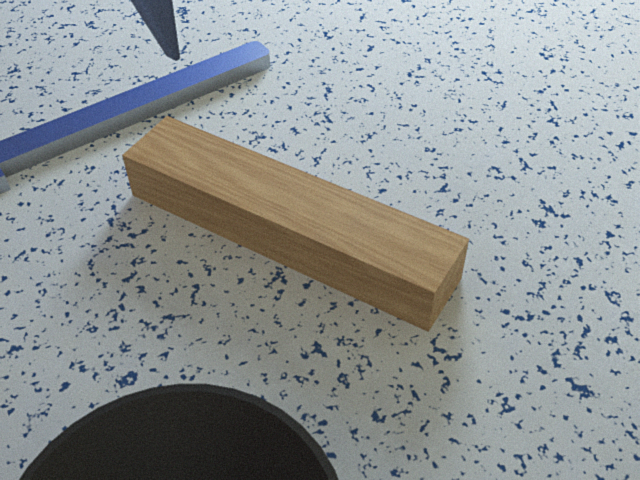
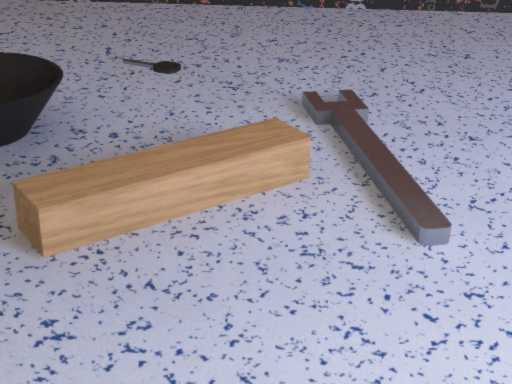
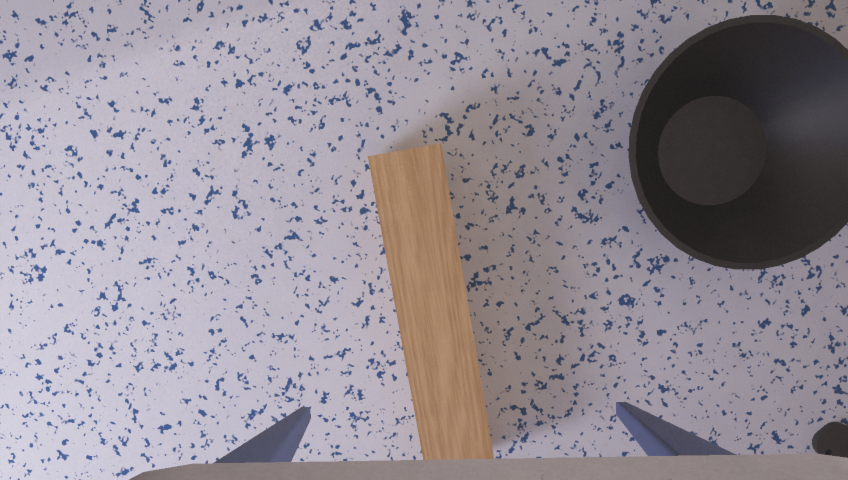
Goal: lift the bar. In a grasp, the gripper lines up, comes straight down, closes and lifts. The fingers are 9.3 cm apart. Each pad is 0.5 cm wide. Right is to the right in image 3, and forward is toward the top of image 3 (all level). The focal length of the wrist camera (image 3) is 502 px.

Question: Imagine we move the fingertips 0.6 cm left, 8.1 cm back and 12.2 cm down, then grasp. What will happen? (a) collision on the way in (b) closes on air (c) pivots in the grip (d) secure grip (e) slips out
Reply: d

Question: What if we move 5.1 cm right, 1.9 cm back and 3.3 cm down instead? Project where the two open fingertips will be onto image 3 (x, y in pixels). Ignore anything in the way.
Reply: [467, 423] and [716, 419]

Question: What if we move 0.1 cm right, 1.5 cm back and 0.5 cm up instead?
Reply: [312, 467] and [624, 462]
